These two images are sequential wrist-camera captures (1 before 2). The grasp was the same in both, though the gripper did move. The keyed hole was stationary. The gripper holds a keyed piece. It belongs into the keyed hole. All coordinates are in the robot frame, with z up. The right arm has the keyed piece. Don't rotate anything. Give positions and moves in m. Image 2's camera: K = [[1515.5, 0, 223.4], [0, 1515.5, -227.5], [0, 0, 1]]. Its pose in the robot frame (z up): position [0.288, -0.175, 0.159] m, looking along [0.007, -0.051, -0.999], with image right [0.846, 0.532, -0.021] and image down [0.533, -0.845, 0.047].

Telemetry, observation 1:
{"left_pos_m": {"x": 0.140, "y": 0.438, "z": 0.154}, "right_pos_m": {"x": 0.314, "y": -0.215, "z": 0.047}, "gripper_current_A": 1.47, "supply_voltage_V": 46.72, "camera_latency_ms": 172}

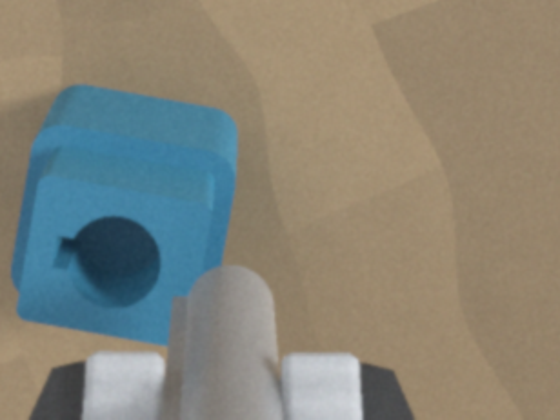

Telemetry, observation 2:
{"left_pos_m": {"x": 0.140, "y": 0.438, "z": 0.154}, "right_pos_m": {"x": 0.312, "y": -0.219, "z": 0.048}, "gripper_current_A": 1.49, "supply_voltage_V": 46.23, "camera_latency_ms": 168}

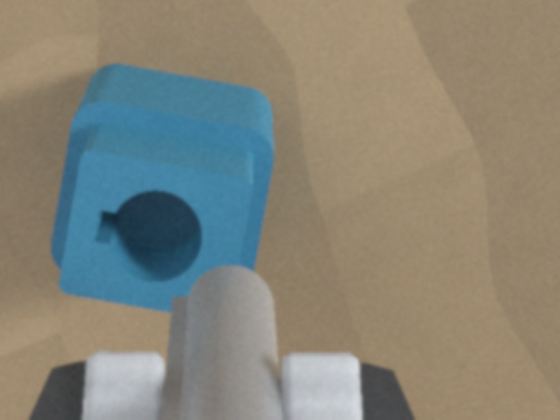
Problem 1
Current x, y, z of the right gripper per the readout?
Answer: {"x": 0.312, "y": -0.219, "z": 0.048}
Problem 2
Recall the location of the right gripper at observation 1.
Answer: {"x": 0.314, "y": -0.215, "z": 0.047}
